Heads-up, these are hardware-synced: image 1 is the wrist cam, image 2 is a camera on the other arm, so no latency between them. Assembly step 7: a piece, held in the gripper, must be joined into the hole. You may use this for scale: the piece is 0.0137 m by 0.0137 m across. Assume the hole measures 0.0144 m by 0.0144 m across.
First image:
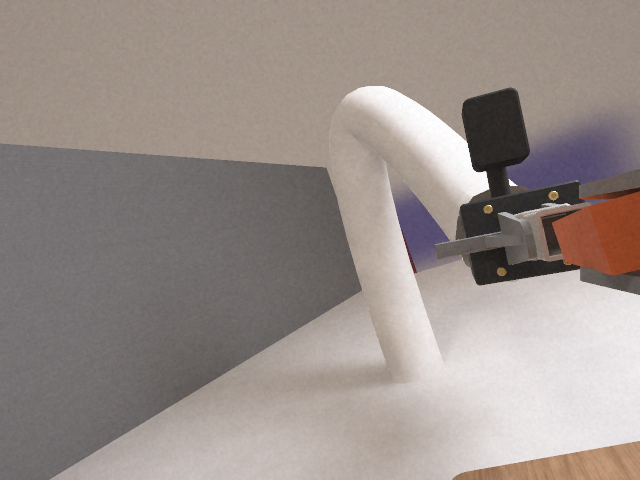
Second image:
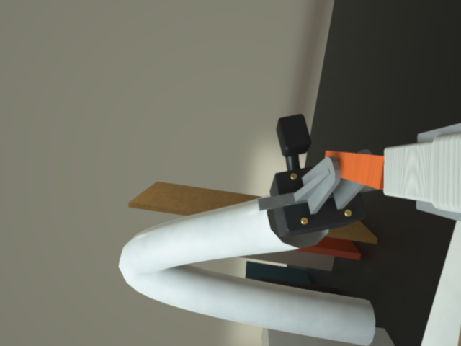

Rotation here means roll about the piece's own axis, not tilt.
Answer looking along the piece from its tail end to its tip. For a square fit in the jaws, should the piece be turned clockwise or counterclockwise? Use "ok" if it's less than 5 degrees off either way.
clockwise
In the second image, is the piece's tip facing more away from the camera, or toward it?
toward
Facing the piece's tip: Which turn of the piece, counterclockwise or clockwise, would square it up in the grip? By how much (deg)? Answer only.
counterclockwise, 16 degrees
